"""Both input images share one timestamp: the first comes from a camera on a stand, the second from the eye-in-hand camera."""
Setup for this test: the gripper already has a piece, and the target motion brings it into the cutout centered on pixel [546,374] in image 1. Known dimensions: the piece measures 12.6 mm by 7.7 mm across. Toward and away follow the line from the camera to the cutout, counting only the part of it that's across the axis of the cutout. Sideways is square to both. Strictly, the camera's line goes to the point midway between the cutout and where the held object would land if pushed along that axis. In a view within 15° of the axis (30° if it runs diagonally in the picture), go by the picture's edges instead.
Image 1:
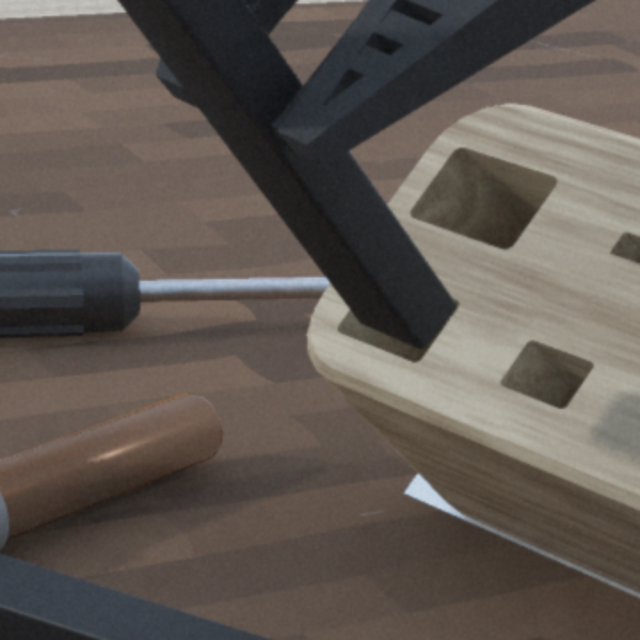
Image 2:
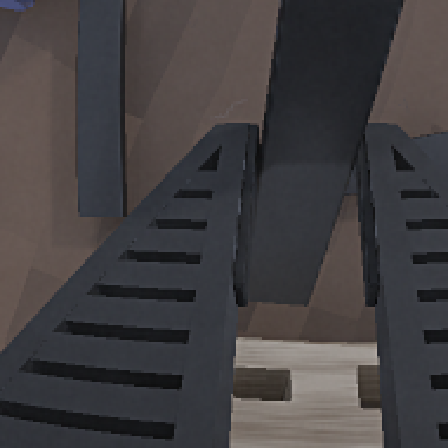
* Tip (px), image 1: (408, 313)
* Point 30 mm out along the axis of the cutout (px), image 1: (438, 248)
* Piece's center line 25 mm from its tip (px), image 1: (314, 185)
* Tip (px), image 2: (276, 285)
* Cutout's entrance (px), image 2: (262, 384)
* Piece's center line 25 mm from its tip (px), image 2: (292, 211)
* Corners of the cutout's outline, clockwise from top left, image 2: (234, 366), (291, 369), (292, 401), (232, 398)
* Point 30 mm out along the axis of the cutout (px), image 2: (276, 319)
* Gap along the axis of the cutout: 27 mm
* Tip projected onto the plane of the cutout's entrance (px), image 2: (264, 349)
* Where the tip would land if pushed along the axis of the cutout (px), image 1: (509, 425)
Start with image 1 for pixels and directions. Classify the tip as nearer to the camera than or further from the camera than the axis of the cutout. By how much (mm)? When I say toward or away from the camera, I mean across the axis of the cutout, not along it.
3 mm nearer
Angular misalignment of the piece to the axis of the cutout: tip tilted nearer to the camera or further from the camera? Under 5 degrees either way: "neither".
neither
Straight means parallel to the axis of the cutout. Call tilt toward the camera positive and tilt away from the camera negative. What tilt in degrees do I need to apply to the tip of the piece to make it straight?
-2°
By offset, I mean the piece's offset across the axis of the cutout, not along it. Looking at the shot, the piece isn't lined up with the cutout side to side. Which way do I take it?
Right
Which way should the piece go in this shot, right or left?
It should go right.
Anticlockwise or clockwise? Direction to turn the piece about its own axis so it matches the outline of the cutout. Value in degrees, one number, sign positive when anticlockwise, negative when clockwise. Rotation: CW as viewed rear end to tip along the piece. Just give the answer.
2
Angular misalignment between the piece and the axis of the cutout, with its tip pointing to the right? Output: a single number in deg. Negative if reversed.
-5
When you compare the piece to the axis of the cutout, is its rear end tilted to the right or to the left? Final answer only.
Right
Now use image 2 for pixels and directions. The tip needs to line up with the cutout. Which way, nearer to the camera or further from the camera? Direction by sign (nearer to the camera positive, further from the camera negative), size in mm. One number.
9
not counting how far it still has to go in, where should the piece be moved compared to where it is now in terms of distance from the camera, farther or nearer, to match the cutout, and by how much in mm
nearer, 9 mm
